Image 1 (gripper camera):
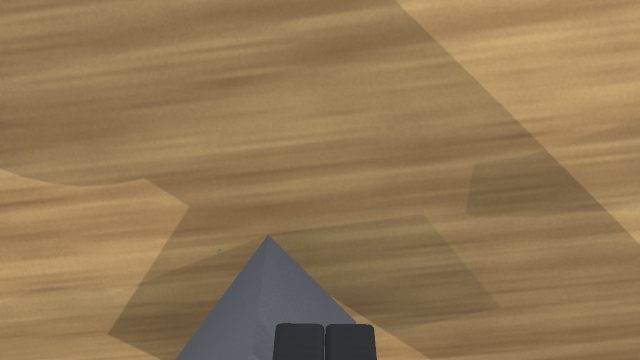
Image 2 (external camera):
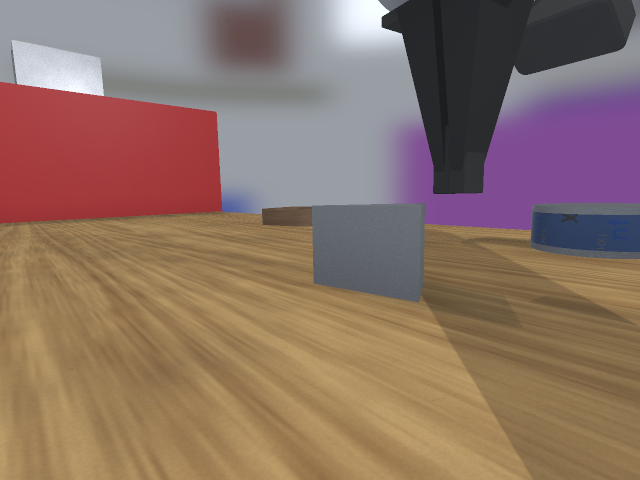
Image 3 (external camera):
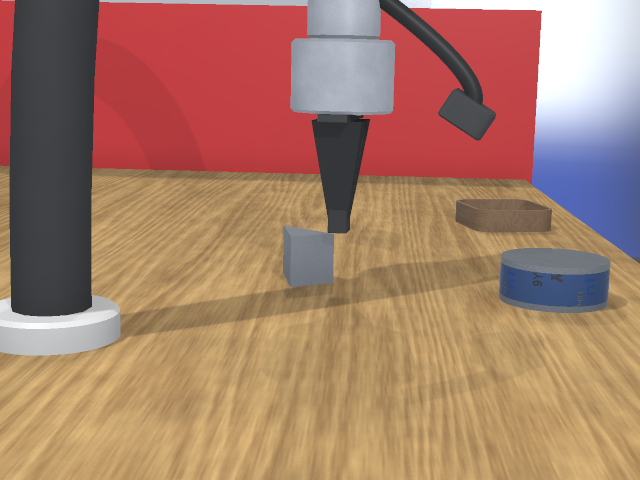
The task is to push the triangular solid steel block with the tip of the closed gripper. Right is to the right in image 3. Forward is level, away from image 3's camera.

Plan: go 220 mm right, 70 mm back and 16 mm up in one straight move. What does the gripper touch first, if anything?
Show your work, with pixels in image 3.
Path of the gripper's tip: [338, 231] to [633, 231]
Height above the table: 47 mm to 63 mm
Nothing is in the way.
Answer: Nothing
